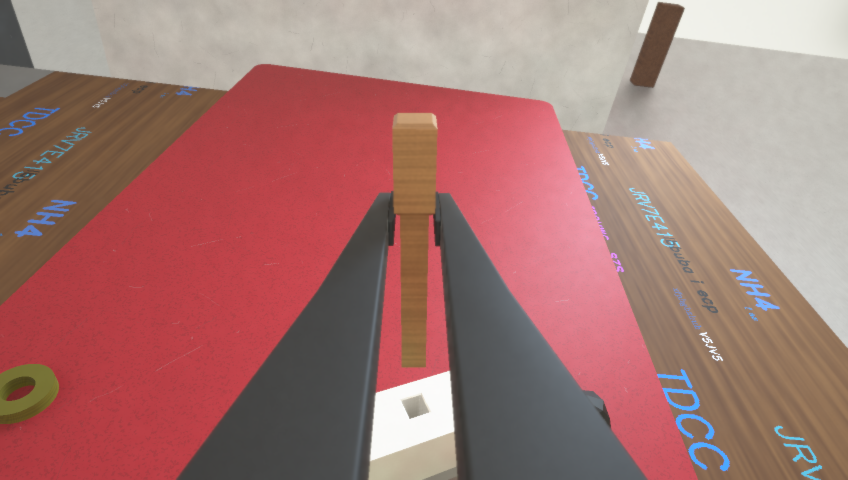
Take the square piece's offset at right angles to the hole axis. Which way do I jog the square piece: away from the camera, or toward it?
away
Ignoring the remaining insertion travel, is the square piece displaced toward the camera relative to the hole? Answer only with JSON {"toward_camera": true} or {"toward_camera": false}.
{"toward_camera": true}
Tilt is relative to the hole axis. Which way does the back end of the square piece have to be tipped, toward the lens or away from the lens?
Toward the lens
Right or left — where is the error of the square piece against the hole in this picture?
Left
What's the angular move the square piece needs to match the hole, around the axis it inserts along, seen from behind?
24 degrees counterclockwise
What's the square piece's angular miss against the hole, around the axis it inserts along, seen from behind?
24 degrees clockwise
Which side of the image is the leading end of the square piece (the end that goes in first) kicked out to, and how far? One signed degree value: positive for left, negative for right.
-6°
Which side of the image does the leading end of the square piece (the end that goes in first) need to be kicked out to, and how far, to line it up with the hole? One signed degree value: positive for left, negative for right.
6°
